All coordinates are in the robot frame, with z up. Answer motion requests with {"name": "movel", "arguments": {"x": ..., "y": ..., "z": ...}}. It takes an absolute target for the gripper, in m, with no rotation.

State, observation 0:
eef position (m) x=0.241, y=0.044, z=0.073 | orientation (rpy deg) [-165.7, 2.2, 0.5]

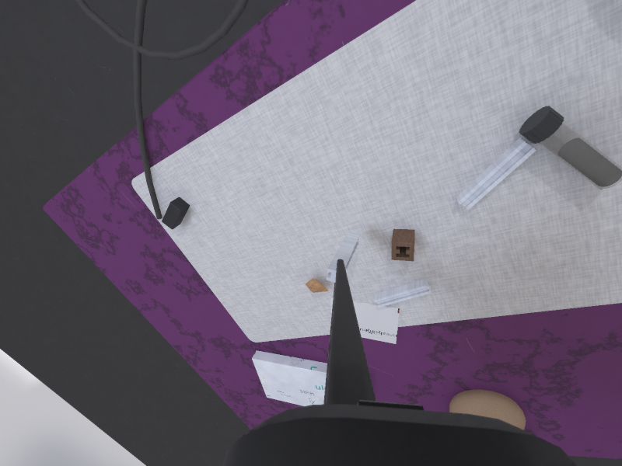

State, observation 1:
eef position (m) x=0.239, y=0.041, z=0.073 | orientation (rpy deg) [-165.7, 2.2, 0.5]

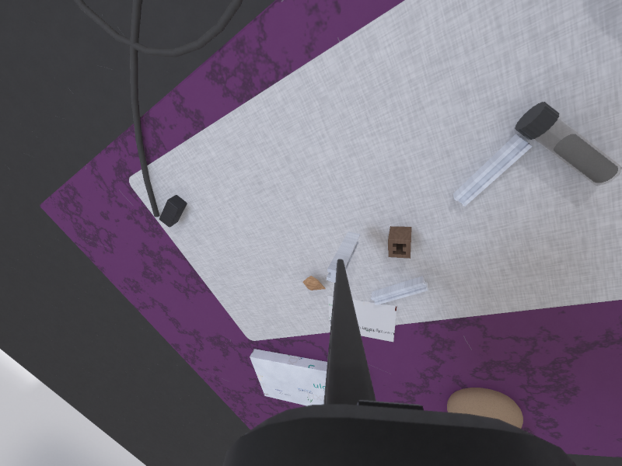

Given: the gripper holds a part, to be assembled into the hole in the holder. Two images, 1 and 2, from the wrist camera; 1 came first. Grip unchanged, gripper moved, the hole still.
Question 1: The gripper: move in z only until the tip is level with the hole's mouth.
{"name": "movel", "arguments": {"x": 0.239, "y": 0.041, "z": 0.066}}

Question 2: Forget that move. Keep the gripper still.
{"name": "movel", "arguments": {"x": 0.239, "y": 0.041, "z": 0.073}}

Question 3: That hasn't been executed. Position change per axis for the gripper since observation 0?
x=-0.002, y=-0.003, z=0.000
